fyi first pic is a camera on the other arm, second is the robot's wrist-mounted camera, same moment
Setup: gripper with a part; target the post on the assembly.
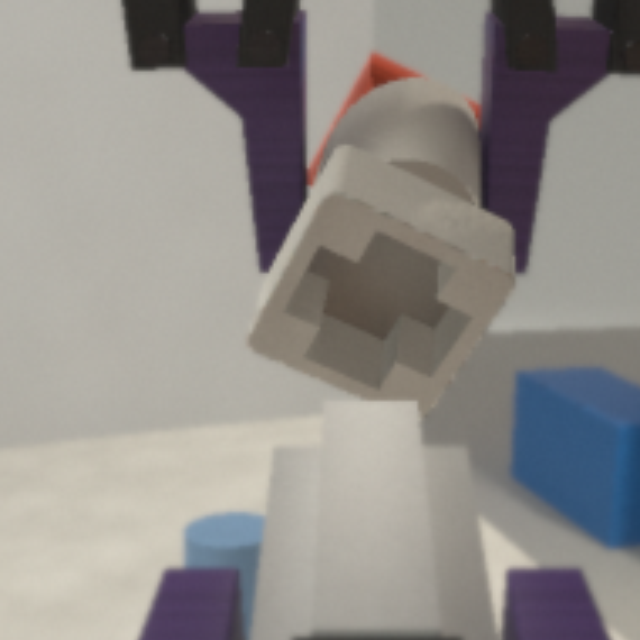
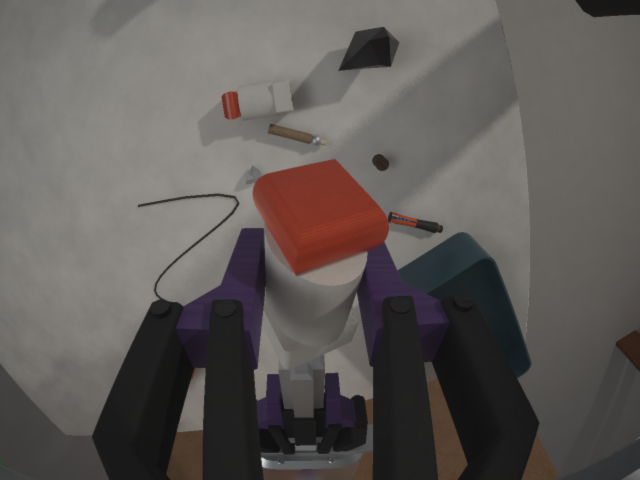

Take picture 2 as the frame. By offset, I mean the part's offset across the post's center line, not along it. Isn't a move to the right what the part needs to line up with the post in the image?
No
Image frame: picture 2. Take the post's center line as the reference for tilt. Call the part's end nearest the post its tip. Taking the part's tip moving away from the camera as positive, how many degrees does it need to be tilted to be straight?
-11°
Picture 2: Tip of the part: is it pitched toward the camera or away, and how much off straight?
Away, 11°
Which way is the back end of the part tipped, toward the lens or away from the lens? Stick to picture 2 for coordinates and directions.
Toward the lens
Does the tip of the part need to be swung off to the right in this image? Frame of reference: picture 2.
Yes.
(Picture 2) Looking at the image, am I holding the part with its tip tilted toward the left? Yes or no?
Yes
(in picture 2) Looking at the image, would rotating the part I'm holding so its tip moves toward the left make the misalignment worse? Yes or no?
Yes
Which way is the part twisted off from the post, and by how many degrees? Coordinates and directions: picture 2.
Counterclockwise, 26°
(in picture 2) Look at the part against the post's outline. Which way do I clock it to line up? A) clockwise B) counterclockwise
A
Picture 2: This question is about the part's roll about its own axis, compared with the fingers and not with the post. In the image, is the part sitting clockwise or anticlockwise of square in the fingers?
anticlockwise
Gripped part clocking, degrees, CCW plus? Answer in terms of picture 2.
+26°
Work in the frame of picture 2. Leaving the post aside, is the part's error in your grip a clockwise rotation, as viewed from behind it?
No
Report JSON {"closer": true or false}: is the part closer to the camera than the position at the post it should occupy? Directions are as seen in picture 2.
{"closer": true}
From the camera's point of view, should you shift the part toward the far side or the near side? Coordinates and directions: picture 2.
The far side
